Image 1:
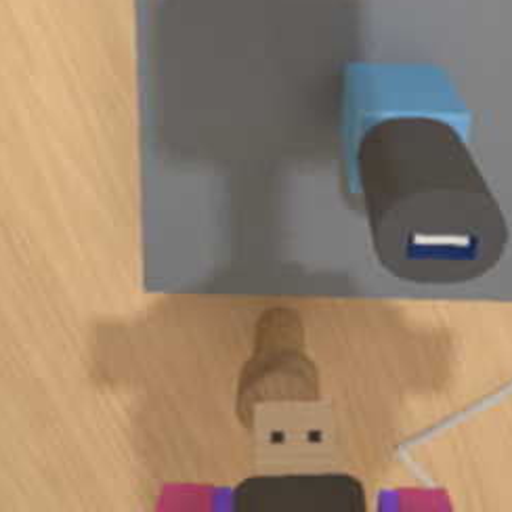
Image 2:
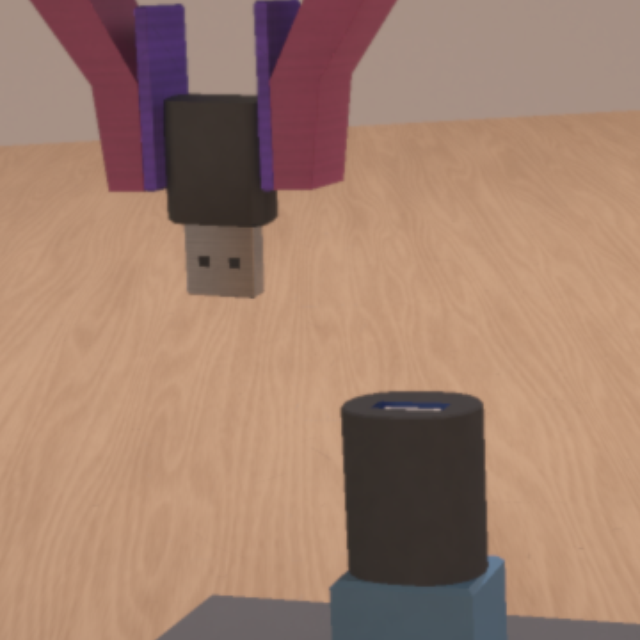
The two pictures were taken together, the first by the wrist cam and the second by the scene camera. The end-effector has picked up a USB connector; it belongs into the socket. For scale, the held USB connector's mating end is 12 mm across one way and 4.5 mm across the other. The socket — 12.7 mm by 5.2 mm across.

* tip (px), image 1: [293, 411]
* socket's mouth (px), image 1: [441, 247]
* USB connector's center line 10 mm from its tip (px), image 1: [296, 479]
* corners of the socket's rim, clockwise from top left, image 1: [408, 234], [478, 236], [475, 260], [405, 258]
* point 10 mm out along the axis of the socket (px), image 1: [456, 287]
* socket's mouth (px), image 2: [410, 405]
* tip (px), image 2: [225, 293]
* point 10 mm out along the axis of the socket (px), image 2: [408, 346]
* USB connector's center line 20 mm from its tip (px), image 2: [221, 171]
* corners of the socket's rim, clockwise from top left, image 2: [369, 408], [379, 401], [451, 403], [442, 410]
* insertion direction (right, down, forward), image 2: [0.06, 0.96, 0.26]
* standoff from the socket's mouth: 21.2 mm
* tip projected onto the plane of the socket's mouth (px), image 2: [233, 420]
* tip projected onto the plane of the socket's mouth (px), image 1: [292, 307]
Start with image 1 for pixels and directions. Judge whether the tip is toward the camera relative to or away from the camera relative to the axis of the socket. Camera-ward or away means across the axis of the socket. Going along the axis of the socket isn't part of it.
away
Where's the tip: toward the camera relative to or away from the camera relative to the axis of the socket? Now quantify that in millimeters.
7.9 mm away
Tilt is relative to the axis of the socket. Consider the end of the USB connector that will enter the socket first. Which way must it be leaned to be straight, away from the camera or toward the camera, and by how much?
Away from the camera, 3°
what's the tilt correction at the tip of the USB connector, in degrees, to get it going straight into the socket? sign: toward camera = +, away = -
-3°
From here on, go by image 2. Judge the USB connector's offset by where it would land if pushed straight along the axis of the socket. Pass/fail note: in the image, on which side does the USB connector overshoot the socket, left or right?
Left
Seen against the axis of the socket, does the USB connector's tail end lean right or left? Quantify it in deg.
1° right
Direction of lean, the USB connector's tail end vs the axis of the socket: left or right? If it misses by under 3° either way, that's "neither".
neither
